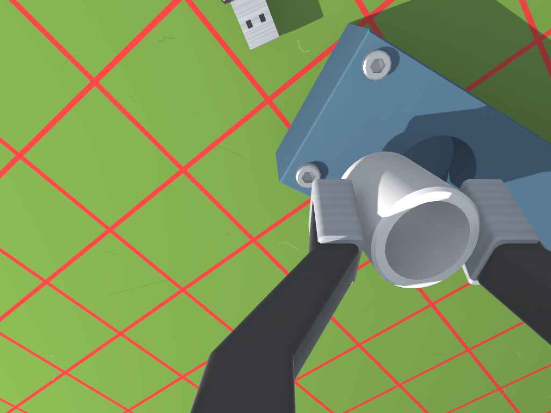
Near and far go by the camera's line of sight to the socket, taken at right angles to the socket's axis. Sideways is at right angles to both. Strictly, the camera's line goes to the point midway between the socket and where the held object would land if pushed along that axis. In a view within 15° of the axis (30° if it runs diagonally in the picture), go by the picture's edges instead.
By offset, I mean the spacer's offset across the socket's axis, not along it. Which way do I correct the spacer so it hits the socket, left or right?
right
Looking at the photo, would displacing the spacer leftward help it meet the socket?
No
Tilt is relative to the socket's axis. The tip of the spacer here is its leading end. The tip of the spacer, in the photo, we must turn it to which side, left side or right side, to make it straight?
right
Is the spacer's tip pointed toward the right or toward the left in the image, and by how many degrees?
Toward the left, 7°
